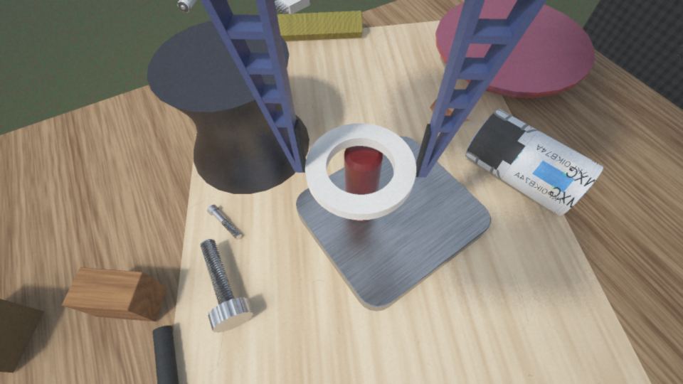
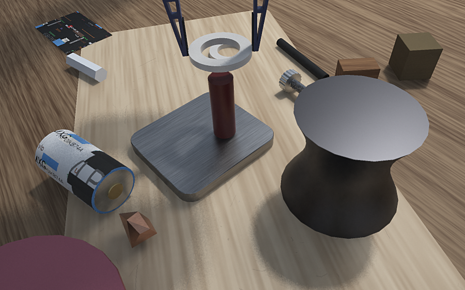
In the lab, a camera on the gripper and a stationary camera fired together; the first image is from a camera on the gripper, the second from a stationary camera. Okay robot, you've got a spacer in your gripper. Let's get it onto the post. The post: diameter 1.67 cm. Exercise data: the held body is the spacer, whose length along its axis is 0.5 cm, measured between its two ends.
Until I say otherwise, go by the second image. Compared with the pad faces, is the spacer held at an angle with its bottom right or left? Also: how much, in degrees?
Can't tell exactly from this view: somewhere between 6.0° left and 27.0° right. A closer look or another angle would help.
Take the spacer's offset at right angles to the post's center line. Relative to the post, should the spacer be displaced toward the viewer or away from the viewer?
Toward the viewer
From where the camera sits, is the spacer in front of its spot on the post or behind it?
behind
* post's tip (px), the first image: x=363, y=152
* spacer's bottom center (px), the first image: x=360, y=172
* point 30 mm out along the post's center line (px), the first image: x=366, y=100
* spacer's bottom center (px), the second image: x=220, y=54
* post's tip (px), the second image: x=220, y=75
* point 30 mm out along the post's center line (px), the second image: x=216, y=32
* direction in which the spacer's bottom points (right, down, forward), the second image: [0.04, 0.69, 0.72]
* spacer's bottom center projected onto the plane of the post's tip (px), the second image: x=221, y=62
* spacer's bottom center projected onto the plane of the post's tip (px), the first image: x=359, y=180
